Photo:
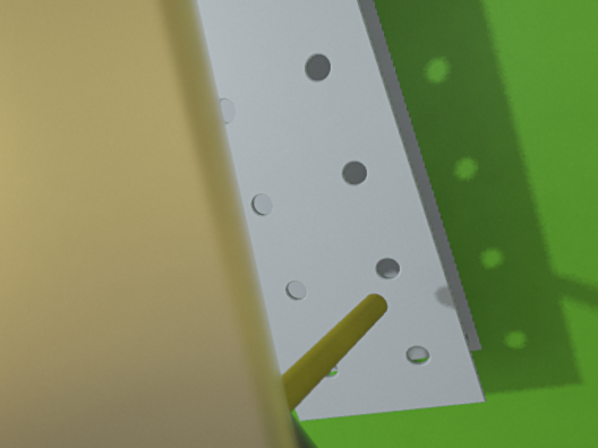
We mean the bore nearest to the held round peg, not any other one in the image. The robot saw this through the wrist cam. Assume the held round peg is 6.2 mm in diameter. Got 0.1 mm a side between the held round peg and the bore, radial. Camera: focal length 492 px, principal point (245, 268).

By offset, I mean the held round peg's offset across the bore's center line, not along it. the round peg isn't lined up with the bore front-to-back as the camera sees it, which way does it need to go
forward, toward the camera

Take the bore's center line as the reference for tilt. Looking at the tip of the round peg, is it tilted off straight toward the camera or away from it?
Toward

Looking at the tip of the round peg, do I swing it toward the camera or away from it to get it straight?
Away

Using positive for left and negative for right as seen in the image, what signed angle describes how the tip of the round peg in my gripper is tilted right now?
-14°
